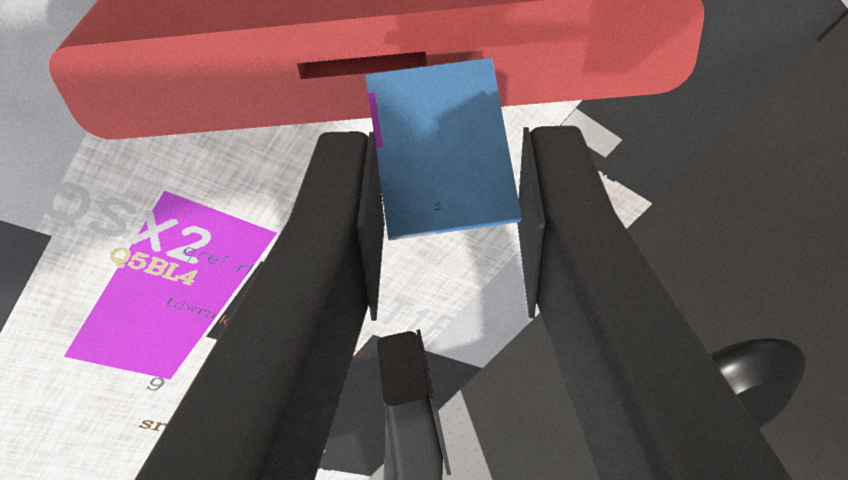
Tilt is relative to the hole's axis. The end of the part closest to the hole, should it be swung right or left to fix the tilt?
It should be swung right.

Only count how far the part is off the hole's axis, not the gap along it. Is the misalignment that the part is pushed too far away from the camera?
No

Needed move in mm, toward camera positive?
-3.7 mm

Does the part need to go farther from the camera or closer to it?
Farther from the camera, by 3.7 mm.

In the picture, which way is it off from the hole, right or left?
right

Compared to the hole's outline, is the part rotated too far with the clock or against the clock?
with

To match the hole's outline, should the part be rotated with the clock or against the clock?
against

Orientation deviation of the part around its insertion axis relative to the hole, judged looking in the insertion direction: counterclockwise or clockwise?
clockwise

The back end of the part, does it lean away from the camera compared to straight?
Yes

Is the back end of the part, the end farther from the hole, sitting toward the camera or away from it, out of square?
Away from it
